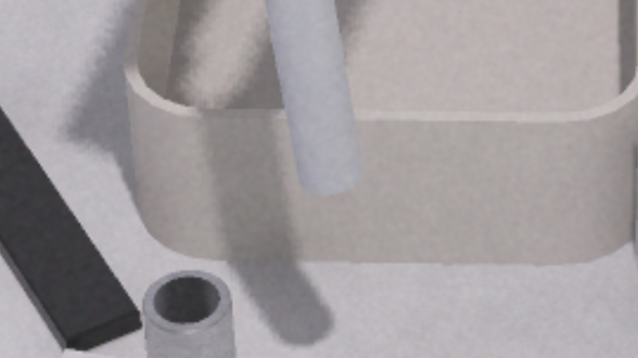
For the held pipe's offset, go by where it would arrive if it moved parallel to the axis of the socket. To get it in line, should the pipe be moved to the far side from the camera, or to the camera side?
To the camera side, 1.4 mm.
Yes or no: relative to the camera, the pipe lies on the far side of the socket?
Yes
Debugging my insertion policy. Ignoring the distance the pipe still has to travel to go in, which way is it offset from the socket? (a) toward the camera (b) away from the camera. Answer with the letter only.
b
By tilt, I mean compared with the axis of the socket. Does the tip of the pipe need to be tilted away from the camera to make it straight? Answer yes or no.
yes
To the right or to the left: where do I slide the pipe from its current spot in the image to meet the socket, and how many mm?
To the left, 26.5 mm
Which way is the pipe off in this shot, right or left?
It's off to the right.
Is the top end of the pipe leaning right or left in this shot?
Left.
